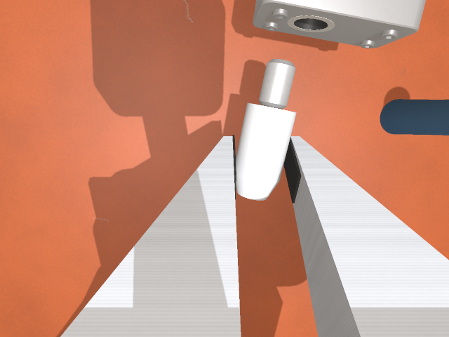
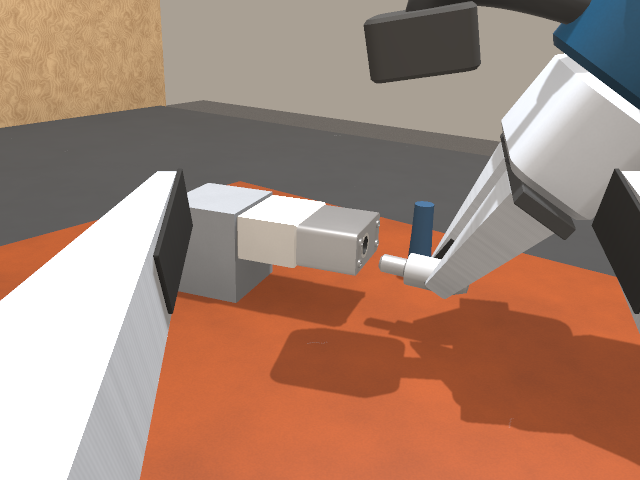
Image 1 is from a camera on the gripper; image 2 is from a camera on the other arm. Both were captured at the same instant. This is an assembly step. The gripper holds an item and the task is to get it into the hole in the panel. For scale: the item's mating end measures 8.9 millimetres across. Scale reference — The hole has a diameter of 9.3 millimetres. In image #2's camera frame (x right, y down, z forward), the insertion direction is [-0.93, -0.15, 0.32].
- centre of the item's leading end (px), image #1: (282, 61)
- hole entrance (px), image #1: (310, 24)
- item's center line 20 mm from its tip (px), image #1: (267, 126)
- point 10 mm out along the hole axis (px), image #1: (303, 61)
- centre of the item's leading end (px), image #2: (380, 262)
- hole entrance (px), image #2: (365, 245)
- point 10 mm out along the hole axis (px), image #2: (384, 248)
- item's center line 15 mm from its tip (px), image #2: (410, 269)
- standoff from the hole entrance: 9.7 mm
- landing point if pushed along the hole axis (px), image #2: (361, 258)
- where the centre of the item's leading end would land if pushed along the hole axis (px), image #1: (288, 27)

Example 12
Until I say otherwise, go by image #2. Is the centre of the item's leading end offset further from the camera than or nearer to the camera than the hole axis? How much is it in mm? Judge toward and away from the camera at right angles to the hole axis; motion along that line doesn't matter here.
2.4 mm nearer

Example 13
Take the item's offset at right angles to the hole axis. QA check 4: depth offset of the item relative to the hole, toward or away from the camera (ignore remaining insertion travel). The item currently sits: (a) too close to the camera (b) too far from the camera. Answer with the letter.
a

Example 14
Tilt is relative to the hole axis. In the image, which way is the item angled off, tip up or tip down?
Tip up

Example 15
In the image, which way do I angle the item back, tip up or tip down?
Tip down

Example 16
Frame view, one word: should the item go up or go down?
up

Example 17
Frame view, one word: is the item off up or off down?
down
